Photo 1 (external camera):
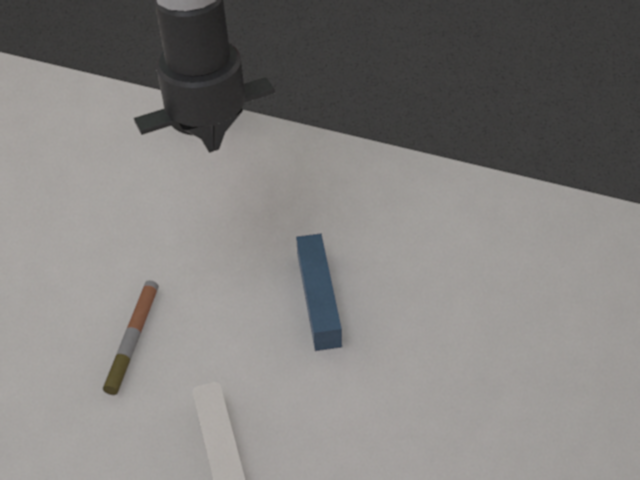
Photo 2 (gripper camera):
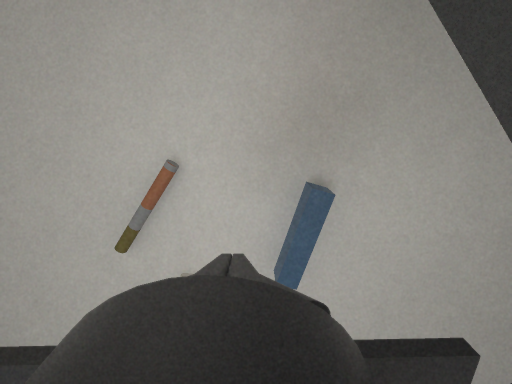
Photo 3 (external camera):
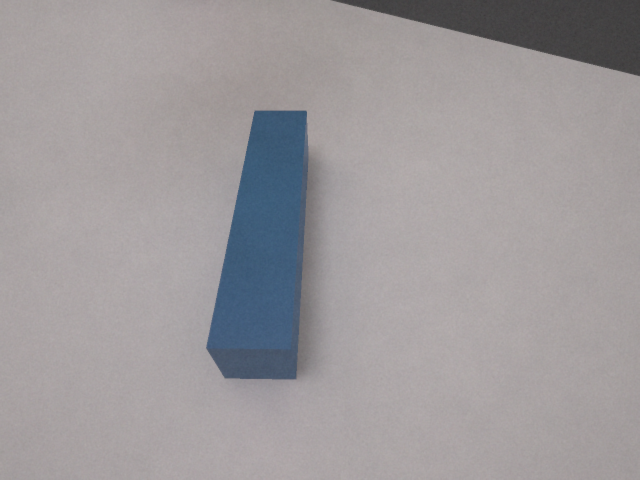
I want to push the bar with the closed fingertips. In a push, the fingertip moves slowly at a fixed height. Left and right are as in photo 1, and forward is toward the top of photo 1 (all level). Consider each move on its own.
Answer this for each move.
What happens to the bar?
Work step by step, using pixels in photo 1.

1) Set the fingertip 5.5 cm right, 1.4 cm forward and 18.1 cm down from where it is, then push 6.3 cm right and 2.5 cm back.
Center of mass: [318, 290]
Path: [280, 260] to [337, 276]
Looking along the push, its line passes 3.2 cm left of the center of mass.
Pushing on the left turns it clockwise.
Answer: It slides, and turns clockwise by about 45° (seen from above).

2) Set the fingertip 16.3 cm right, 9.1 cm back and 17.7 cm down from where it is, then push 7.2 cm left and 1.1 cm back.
Center of mass: [318, 290]
Path: [381, 331] to [312, 340]
Looking along the push, its line passes 6.3 cm left of the center of mass.
Pushing on the left turns it clockwise.
Answer: It slides, and turns clockwise by about 30° (seen from above).

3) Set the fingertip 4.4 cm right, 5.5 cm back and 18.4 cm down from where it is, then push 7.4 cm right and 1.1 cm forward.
Center of mass: [318, 290]
Path: [268, 310] to [337, 300]
Looking along the push, its line passes 0.9 cm right of the center of mass.
Pushing on the right turns it counterclockwise.
Answer: It slides, and turns counterclockwise by about 15° (seen from above).
